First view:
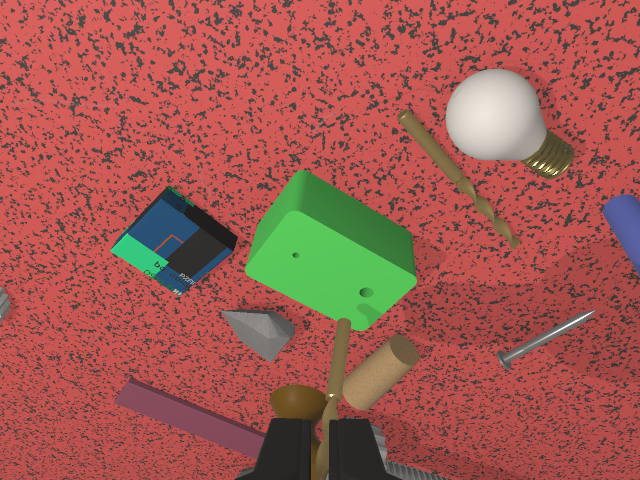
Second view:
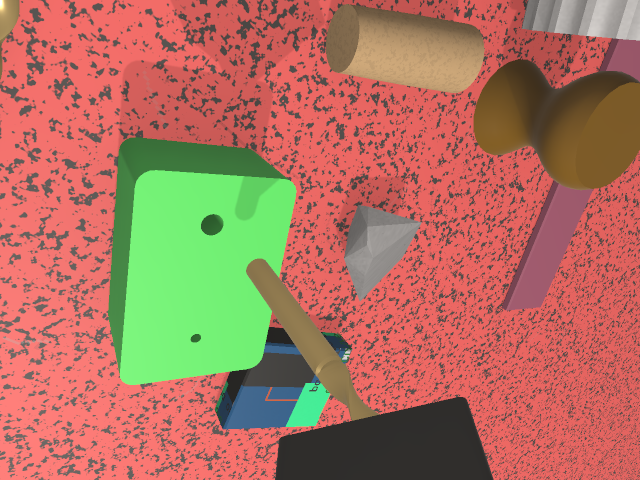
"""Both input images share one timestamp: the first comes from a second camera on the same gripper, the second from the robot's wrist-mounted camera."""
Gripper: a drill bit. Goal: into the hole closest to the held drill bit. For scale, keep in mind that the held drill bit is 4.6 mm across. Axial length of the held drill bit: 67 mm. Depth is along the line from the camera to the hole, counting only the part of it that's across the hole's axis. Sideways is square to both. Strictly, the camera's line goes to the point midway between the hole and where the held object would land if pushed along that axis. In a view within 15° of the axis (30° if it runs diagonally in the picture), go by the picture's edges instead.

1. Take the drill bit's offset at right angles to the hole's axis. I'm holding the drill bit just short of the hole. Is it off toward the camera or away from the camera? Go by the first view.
It's off away from the camera.
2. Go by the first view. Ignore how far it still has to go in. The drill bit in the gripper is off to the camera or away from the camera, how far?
Away from the camera, 2.9 mm.
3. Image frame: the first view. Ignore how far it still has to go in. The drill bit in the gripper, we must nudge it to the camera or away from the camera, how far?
To the camera, 2.9 mm.
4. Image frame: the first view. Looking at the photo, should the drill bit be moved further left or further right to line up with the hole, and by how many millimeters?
Further right, 7.1 mm
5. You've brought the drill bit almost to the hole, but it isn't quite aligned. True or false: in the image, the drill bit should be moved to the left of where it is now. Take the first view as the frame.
False
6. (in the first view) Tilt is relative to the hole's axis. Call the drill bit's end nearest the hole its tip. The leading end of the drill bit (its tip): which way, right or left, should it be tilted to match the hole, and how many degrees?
Left, 4°
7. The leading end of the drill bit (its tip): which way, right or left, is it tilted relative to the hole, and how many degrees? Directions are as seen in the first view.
Right, 4°
